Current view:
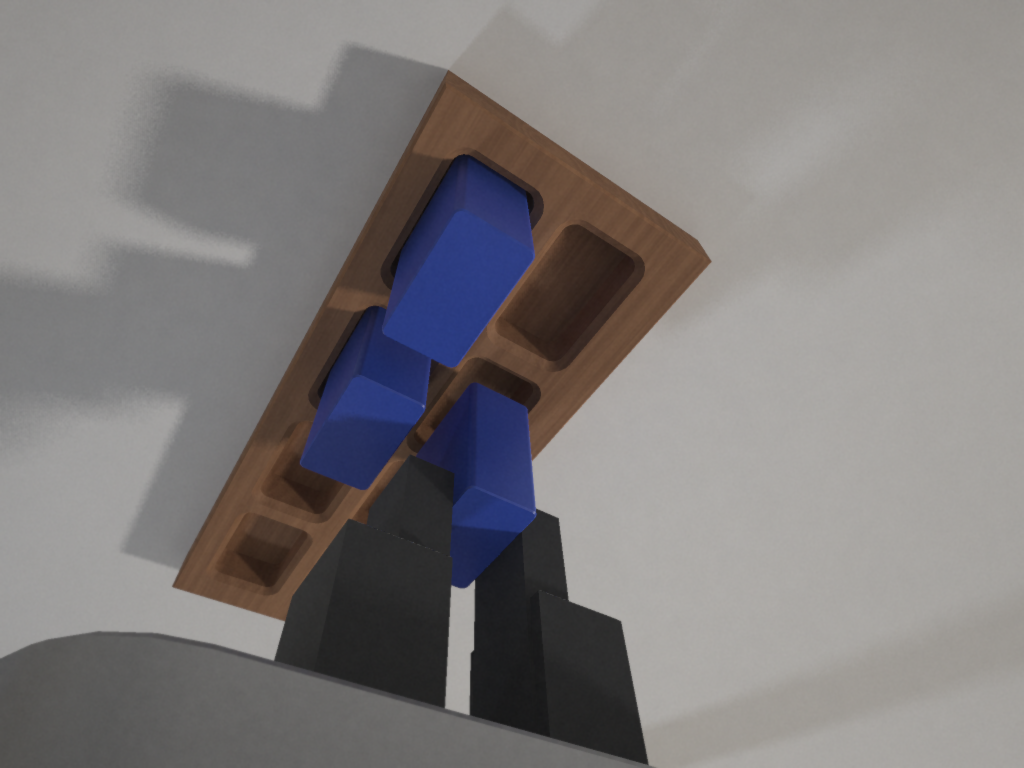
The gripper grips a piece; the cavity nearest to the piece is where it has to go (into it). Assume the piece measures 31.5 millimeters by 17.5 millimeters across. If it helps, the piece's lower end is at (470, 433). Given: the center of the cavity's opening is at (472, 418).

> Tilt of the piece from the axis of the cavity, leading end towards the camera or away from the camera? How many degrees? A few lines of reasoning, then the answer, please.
If it were straight, the piece would be seen about 41° from end-on
It's seen about 41° from end-on
Its back end leans 41 - 41 = 0°
Final answer: 0°
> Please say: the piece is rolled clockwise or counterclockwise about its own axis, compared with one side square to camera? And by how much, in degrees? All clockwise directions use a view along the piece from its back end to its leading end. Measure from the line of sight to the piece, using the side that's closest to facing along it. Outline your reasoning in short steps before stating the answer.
Across its leading end, its midline runs from (441, 420) to (497, 446)
Square to the camera, that would run from (437, 432) to (502, 434)
So it's rolled about 30° clockwise
Final answer: 30° clockwise
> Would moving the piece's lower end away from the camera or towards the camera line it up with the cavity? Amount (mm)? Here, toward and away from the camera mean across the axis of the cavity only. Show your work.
Leading end at (470, 433), cavity at (472, 418)
Gap along the axis ≈ 5.3 mm
Pushed straight in, it lands at (470, 420)
Its miss has a component of 2.5 px away from the camera
Scale that way ≈ 2.8 px/mm
Offset = 2.5 / 2.8 = 0.9 mm
Final answer: 0.9 mm towards
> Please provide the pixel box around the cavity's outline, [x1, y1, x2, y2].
[409, 357, 538, 471]
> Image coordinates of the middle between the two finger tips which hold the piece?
(465, 508)
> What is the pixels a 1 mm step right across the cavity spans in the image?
3.6
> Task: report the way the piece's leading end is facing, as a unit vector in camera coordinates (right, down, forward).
[-0.03, -0.59, 0.80]
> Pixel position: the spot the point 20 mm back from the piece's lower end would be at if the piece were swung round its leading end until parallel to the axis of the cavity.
(468, 487)
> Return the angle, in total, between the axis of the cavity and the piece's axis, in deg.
0
